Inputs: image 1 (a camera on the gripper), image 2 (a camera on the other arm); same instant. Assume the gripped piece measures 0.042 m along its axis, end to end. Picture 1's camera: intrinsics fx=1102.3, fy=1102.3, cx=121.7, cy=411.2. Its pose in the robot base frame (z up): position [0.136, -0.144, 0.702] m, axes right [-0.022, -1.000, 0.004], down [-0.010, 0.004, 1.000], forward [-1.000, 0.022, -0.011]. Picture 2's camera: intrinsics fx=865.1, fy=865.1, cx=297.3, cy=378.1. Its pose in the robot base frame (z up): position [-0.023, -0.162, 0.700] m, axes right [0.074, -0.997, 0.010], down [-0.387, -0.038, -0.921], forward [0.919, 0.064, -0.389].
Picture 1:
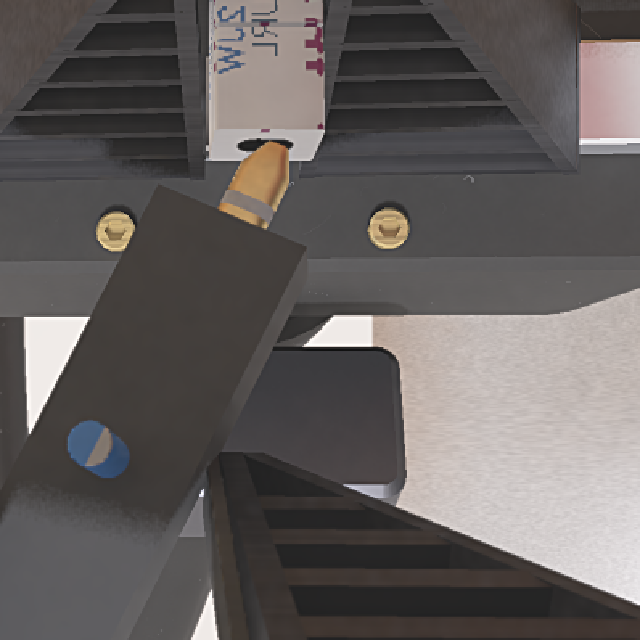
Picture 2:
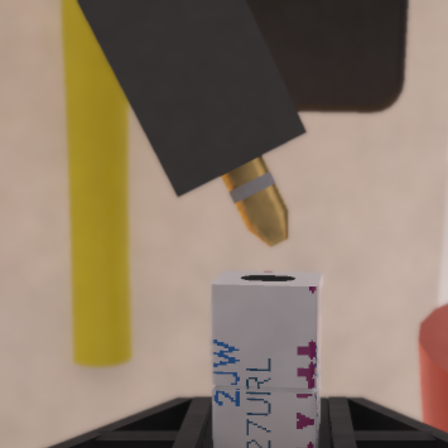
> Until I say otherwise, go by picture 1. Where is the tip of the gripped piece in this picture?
(278, 146)
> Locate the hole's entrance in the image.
(265, 145)
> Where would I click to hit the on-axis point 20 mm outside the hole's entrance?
(267, 387)
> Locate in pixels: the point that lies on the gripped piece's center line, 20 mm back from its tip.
(160, 378)
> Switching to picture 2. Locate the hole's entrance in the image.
(268, 278)
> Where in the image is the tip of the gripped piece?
(279, 242)
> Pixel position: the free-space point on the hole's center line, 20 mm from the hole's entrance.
(268, 20)
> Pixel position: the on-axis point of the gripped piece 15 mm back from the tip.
(200, 82)
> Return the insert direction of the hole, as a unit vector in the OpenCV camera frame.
[-0.01, 0.96, 0.28]
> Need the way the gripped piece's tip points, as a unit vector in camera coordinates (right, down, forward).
[0.44, 0.87, 0.24]
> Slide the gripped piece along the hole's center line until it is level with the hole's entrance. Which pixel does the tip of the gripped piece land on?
(279, 267)
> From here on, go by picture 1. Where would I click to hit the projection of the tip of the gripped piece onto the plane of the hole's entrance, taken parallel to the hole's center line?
(278, 118)
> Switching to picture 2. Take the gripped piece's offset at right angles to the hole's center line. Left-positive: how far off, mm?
-0.9 mm
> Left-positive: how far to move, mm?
0.9 mm
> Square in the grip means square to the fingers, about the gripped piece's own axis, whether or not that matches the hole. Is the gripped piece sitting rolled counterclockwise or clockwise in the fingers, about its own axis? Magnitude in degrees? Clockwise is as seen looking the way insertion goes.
11° counterclockwise
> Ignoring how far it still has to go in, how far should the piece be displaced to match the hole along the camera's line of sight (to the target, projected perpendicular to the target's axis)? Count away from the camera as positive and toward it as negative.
-5.6 mm
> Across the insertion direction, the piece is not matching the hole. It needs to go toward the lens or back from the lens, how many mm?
Toward the lens, 5.6 mm.
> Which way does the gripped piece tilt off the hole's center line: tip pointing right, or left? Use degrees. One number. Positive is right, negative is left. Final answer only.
26
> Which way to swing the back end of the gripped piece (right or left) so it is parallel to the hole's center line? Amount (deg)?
26° right
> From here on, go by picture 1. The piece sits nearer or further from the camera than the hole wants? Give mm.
Nearer, 5.6 mm.
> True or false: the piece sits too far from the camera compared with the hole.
False
